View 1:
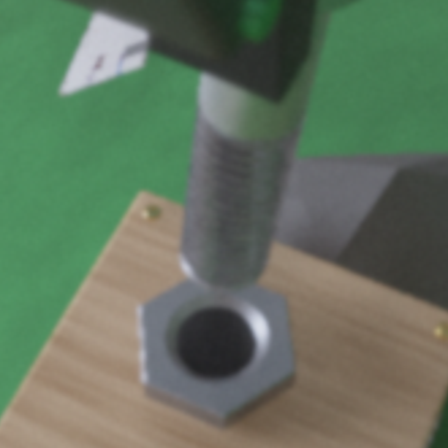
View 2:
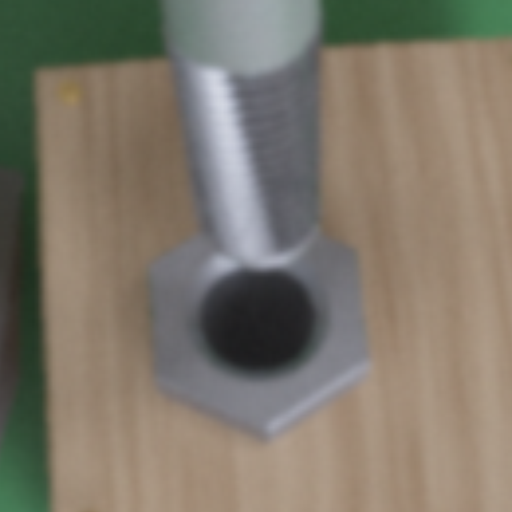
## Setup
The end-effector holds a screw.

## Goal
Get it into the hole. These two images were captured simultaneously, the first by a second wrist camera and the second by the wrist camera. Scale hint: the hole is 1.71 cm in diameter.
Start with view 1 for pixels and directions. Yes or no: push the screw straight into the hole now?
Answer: No. Tilt the screw's rear end 4.6 degrees left, pivoting on its leading end. Shift the screw 0.9 mm left. Then slide it straight in.
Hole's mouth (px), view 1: (216, 337)
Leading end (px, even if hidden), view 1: (223, 257)
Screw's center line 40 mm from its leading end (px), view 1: (251, 111)
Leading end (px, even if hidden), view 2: (258, 213)
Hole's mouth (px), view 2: (257, 312)
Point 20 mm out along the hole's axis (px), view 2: (258, 257)
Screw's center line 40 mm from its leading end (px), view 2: (242, 25)
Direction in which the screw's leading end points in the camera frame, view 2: [0.14, 0.34, 0.93]
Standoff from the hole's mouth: 31.6 mm
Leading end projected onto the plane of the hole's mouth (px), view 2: (257, 305)
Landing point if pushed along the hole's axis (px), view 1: (220, 339)
